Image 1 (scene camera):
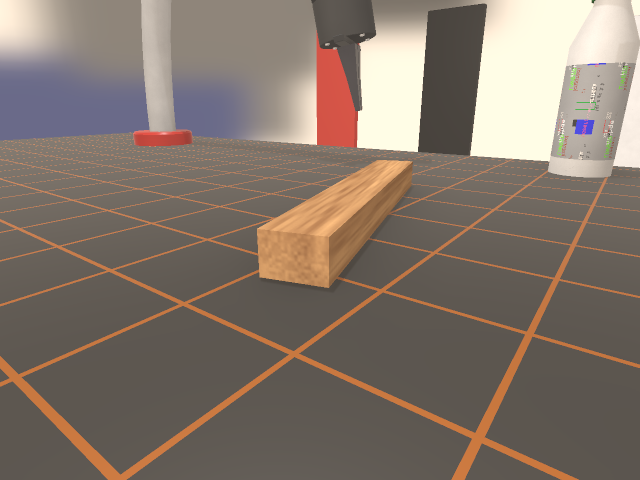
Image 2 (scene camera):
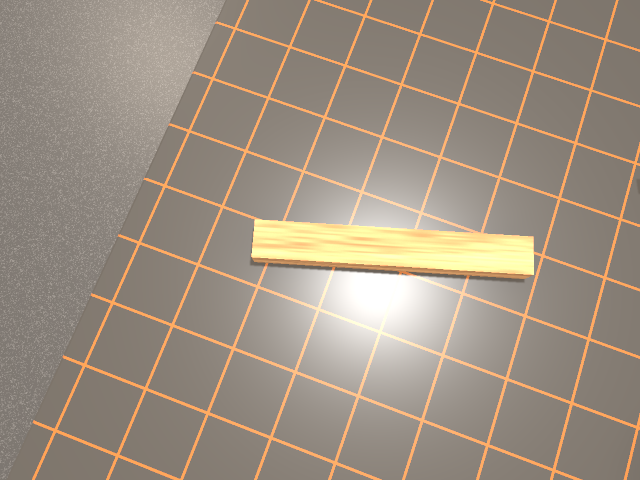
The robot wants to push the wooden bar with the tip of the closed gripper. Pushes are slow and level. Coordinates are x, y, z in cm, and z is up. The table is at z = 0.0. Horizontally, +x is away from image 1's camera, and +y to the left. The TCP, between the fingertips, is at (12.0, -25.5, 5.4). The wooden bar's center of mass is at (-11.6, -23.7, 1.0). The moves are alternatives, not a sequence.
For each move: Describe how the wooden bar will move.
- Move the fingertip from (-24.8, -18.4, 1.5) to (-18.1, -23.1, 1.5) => It slides, and turns counterclockwise by about 5° (seen from above).
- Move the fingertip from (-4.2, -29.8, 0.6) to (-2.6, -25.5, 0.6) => It slides, and turns counterclockwise by about 15° (seen from above).
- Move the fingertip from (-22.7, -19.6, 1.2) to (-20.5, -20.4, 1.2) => It slides along with almost no turn.
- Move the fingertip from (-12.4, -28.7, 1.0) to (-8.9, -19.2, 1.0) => It slides, and turns counterclockwise by about 35° (seen from above).
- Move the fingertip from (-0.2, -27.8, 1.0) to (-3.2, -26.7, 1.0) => It slides along with almost no turn.
